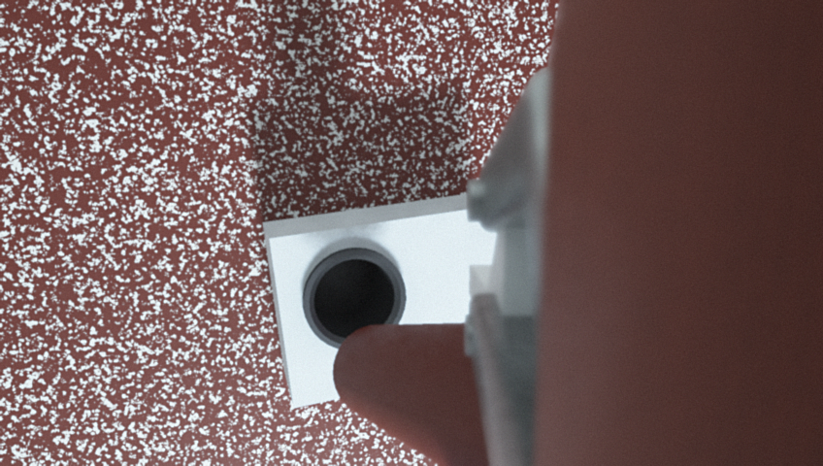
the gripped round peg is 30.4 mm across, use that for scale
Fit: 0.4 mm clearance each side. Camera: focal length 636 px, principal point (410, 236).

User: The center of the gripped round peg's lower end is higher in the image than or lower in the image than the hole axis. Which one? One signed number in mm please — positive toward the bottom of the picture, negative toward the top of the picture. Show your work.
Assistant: Tip at (377, 370), hole at (356, 300)
Gap along the axis ≈ 33.1 mm
Pushed straight in, it lands at (357, 338)
Its miss has a component of 38.2 px toward the bottom of the picture
Scale that way ≈ 2.54 px/mm
Offset = 38.2 / 2.54 = 15.0 mm
Answer: 15.0

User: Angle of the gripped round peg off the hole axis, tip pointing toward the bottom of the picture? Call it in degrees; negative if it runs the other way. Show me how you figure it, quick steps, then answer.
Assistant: Tip at (377, 370)
50 mm back along its center line: (422, 383)
If it were straight, that would be at (423, 442)
The difference has a component of 54.9 px toward the top of the picture
At about 3.63 px/mm, that's 54.9 / 3.63 = 15.1 mm
Its tail end leans asin(15.1 / 50) = 18° that way, so its tip points toward the bottom of the picture
Answer: 18

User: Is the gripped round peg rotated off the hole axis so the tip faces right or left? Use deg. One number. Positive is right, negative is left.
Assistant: -1

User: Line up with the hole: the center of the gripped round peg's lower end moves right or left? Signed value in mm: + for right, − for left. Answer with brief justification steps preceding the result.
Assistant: Tip at (377, 370), hole at (356, 300)
Gap along the axis ≈ 33.1 mm
Pushed straight in, it lands at (357, 338)
Its miss has a component of 0.9 px right
Scale that way ≈ 2.6 px/mm
Offset = 0.9 / 2.6 = 0.3 mm
Answer: -0.3

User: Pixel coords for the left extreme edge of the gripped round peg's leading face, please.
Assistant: (332, 375)

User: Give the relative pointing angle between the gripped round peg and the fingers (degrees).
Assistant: 24°

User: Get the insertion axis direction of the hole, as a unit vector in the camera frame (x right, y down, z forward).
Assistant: [-0.28, -0.17, 0.94]

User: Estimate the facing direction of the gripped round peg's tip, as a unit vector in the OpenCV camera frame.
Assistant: [-0.28, 0.14, 0.95]
